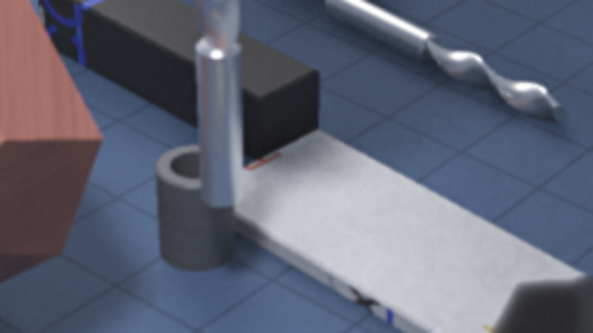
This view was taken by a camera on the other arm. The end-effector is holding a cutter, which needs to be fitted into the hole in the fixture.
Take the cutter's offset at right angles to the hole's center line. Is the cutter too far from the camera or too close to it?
Too close to the camera, by 14 mm.

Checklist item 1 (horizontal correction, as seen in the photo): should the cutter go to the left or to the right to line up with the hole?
Left

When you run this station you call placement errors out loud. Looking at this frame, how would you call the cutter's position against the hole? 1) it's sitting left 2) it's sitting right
2

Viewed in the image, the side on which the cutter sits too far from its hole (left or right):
Right

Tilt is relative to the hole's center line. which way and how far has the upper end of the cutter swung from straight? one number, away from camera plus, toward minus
+2°

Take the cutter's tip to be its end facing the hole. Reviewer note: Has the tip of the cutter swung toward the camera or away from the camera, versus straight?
The tip has swung 2° toward the camera.

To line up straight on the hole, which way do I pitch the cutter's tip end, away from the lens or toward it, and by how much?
Away from the lens, 2°
